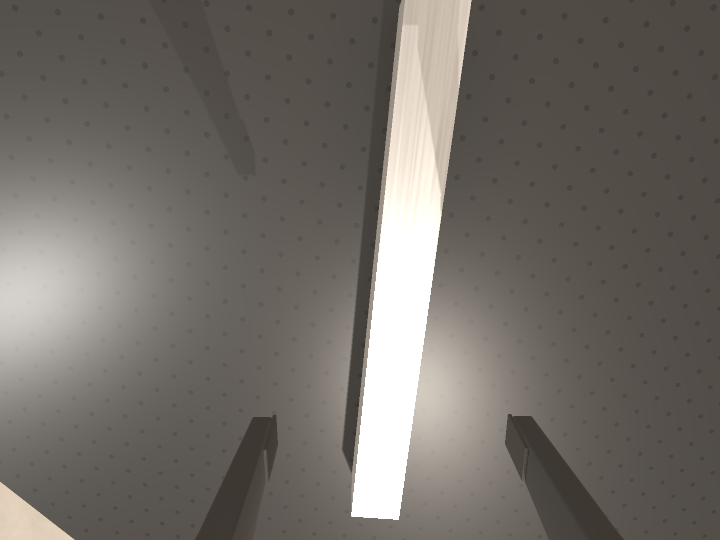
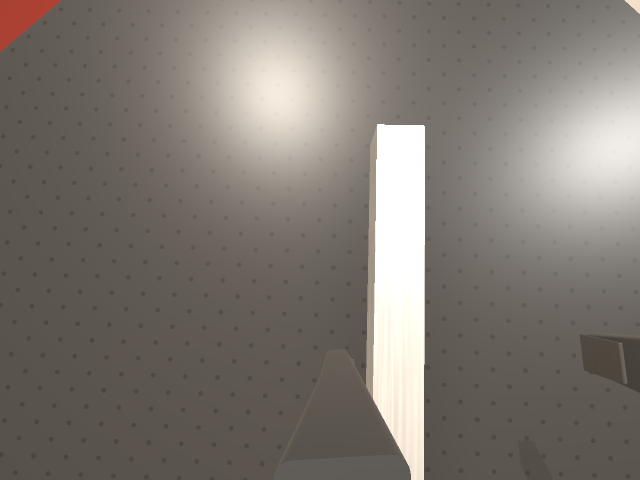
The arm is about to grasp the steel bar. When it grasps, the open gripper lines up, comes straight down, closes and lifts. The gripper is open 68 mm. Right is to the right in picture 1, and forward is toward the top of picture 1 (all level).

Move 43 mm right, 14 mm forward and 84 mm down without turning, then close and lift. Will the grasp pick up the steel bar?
No.

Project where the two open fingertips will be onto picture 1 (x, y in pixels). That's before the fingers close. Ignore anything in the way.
(400, 289) and (550, 289)

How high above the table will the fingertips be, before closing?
13 mm

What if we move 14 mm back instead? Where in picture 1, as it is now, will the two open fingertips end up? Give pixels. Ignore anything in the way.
(279, 469) and (502, 468)

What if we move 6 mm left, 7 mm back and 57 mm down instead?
(285, 359) and (450, 358)

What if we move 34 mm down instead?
(291, 373) and (479, 372)

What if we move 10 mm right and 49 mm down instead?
(322, 354) and (495, 353)
